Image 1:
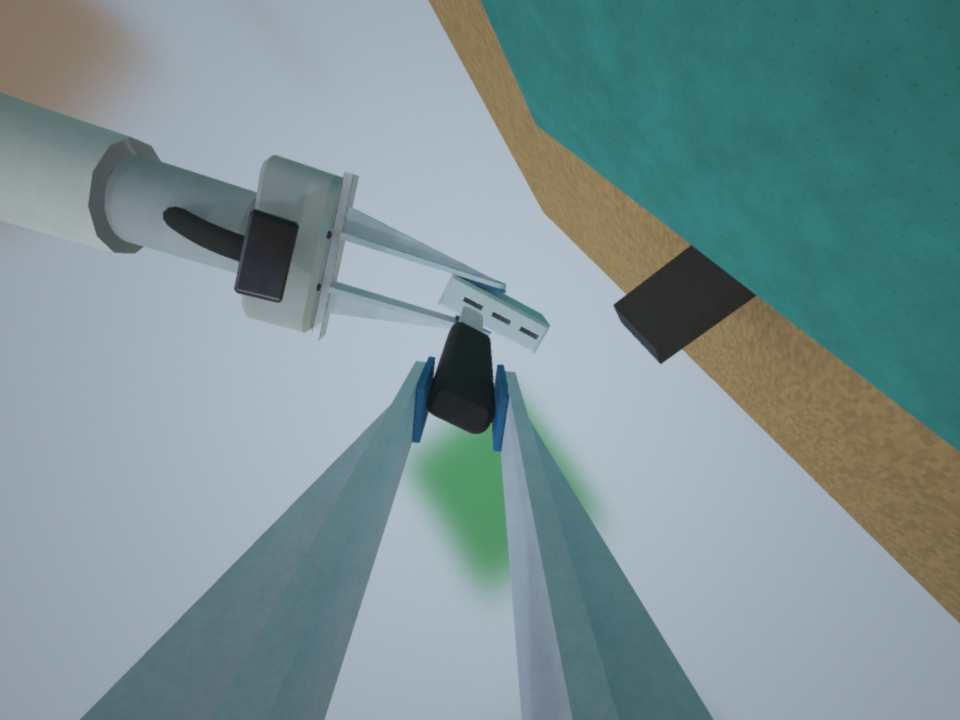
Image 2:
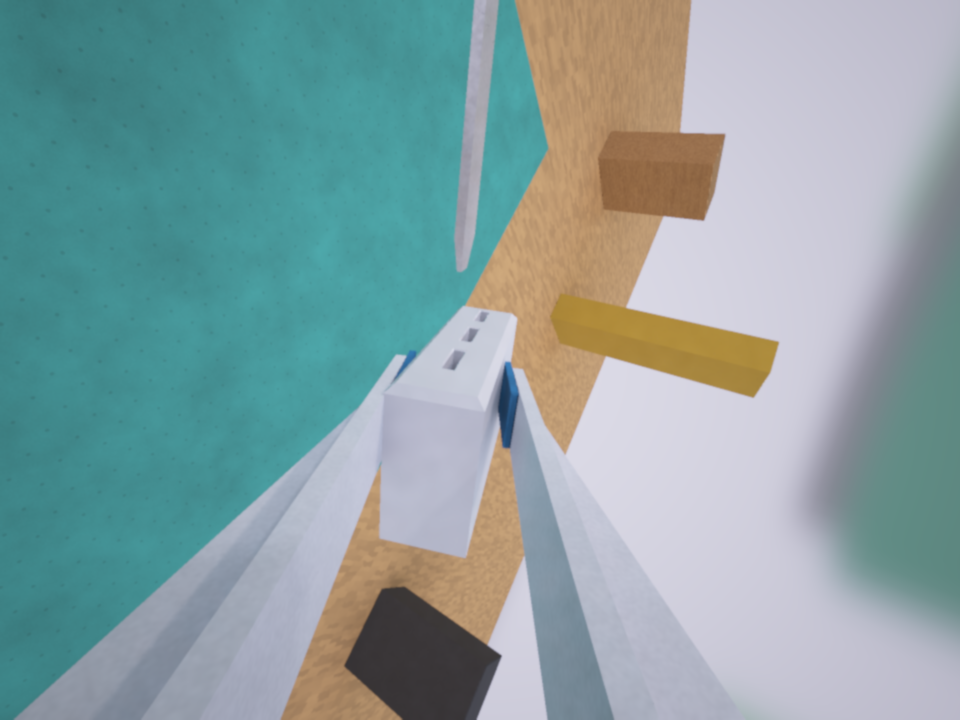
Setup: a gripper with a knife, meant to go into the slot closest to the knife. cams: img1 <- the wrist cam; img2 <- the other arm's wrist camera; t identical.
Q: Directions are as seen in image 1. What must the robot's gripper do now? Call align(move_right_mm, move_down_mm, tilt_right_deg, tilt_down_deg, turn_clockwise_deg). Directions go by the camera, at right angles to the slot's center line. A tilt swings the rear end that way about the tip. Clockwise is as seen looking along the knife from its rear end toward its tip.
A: align(-0.3, 0.0, 0, 0, 0)

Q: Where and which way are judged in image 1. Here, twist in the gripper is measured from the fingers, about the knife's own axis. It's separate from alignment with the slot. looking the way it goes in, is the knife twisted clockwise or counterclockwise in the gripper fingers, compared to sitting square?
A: clockwise

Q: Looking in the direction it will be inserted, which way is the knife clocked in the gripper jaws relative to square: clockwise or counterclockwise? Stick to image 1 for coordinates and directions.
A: Clockwise
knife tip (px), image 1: (472, 309)
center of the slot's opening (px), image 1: (473, 303)
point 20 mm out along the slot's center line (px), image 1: (472, 308)
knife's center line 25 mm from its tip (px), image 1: (471, 317)
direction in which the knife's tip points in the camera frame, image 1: [0.01, -0.30, 0.96]
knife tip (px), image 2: (462, 269)
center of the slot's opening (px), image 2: (453, 358)
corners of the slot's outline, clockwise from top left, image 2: (454, 348), (465, 350), (453, 369), (441, 367)
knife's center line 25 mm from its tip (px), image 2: (472, 156)
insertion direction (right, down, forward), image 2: [-0.11, 0.92, 0.38]
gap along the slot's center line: 23.6 mm
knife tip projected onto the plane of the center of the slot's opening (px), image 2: (453, 358)
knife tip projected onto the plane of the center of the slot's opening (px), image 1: (473, 303)
